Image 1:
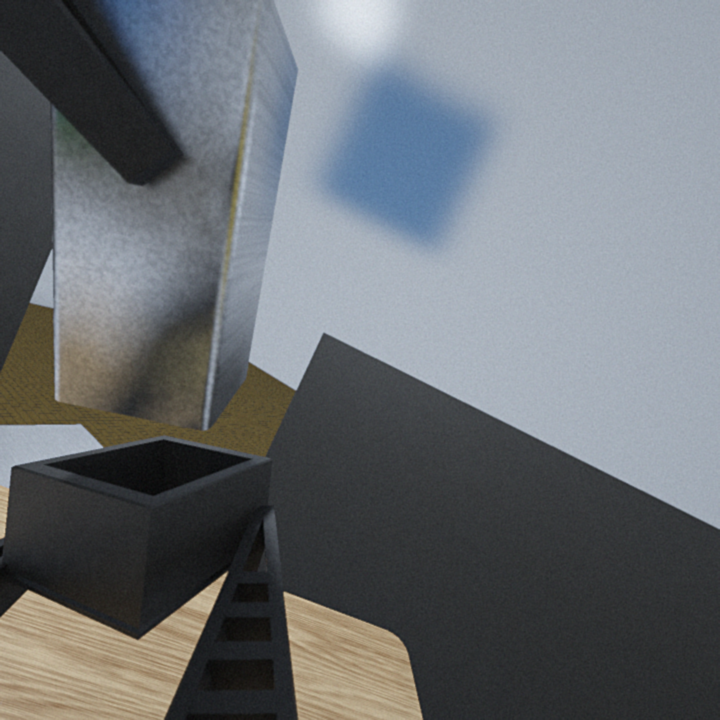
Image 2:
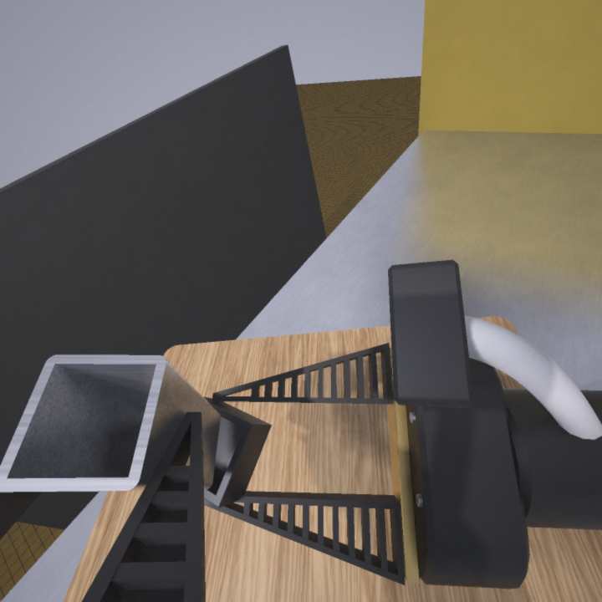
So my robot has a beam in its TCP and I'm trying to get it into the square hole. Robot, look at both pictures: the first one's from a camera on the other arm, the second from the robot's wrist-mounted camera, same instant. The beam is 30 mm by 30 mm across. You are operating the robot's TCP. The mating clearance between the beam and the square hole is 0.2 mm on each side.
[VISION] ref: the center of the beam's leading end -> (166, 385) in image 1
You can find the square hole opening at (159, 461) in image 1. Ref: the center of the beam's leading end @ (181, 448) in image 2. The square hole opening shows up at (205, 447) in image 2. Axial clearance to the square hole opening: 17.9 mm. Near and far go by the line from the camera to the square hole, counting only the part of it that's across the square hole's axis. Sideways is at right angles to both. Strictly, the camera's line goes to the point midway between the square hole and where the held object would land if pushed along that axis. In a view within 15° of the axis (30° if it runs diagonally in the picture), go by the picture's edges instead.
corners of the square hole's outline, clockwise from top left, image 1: (42, 464), (163, 439), (253, 458), (153, 496)
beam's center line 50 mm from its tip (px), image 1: (188, 150)
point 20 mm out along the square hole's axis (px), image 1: (167, 376)
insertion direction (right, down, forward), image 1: [-0.10, 0.99, 0.01]
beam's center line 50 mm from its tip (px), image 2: (130, 430)
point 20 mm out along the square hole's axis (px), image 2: (178, 448)
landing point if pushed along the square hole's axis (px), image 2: (205, 447)
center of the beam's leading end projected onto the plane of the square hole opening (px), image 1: (159, 461)

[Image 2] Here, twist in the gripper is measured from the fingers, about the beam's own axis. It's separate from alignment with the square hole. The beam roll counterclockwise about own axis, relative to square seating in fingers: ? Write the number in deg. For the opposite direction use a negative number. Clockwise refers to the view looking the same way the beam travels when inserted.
0

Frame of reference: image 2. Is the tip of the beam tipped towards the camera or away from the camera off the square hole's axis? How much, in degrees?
away, 20 deg

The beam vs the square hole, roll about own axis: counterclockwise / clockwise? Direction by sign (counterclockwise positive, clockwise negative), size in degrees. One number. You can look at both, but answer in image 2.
24

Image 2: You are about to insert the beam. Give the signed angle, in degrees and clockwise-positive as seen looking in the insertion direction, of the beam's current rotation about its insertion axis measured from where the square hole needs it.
-24°
